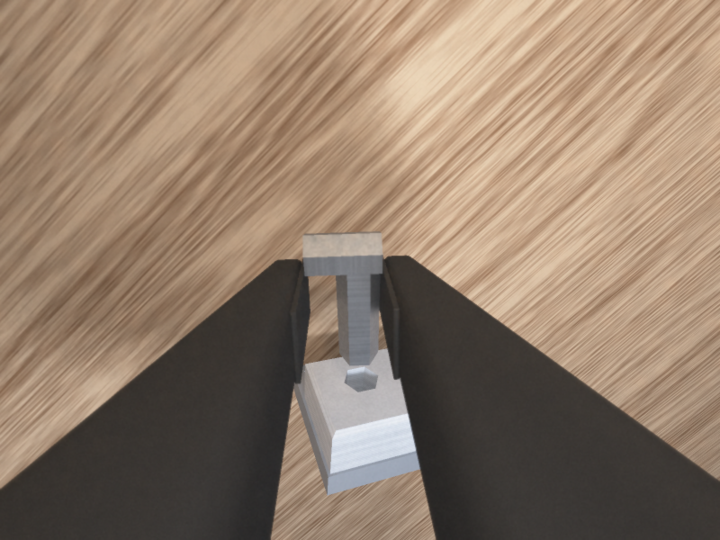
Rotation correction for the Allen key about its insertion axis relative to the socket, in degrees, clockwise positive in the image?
-16.6
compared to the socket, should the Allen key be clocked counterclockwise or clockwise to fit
counterclockwise
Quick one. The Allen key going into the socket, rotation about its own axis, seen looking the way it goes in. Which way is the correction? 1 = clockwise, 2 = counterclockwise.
2
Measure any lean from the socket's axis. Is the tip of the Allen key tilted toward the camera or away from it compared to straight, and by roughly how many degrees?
Away from the camera, 7.1°
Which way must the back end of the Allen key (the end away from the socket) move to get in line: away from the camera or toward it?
Away from the camera
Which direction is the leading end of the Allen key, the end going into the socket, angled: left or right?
right
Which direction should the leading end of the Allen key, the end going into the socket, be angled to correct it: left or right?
left
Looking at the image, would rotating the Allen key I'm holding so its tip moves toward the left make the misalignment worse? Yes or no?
No
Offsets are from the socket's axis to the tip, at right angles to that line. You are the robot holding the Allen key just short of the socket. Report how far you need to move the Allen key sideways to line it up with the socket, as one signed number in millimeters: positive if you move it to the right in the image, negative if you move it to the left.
+1.3 mm
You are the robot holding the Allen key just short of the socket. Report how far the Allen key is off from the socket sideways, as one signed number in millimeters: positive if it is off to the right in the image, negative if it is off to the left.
-1.3 mm
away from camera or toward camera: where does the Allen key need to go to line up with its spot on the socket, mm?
away from camera, 7.1 mm
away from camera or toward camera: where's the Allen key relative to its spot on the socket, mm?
toward camera, 7.1 mm
